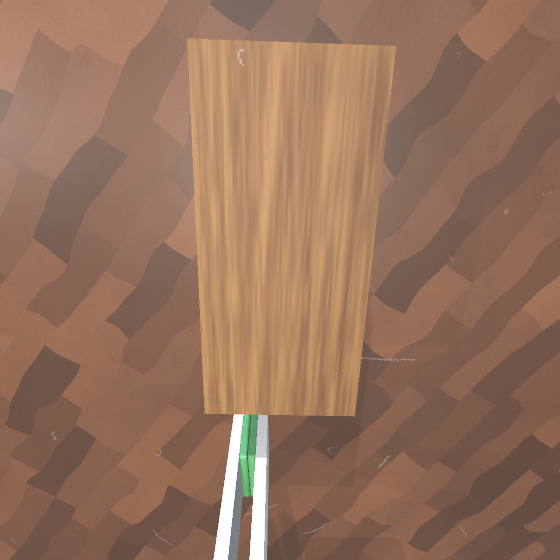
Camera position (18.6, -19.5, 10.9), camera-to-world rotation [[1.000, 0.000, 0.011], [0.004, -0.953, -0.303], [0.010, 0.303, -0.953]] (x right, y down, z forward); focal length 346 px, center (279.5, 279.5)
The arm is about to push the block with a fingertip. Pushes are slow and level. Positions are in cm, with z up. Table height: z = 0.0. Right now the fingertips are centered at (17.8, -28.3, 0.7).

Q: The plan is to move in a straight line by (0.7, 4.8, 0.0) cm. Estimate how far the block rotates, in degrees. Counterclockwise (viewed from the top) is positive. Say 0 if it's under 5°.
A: 0

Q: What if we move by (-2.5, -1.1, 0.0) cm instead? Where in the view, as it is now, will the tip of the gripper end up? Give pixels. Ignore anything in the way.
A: (184, 454)

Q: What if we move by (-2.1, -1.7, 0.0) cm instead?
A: (197, 468)
